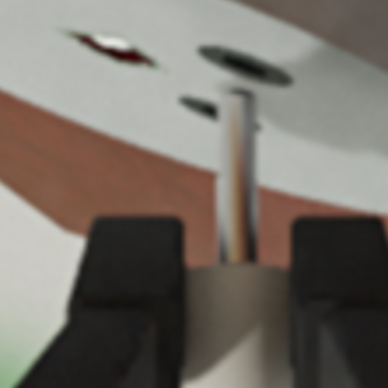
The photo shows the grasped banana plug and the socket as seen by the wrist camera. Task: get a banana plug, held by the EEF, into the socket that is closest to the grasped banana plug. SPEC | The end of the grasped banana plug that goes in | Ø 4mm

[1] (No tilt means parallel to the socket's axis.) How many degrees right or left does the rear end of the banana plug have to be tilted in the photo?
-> 19° left.
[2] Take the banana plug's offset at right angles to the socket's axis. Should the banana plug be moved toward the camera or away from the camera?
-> toward the camera
